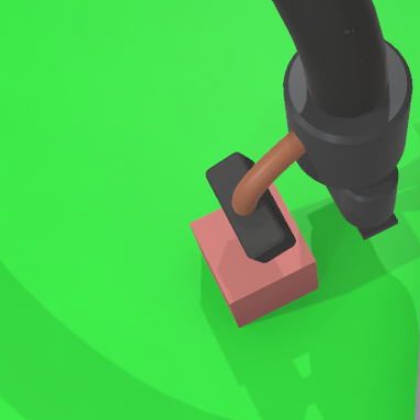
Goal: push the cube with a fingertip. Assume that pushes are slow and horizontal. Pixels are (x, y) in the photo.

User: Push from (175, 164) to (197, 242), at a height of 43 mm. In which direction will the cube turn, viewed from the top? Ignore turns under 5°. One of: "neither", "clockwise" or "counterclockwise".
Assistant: counterclockwise

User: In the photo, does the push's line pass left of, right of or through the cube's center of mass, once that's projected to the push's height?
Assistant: Left of it
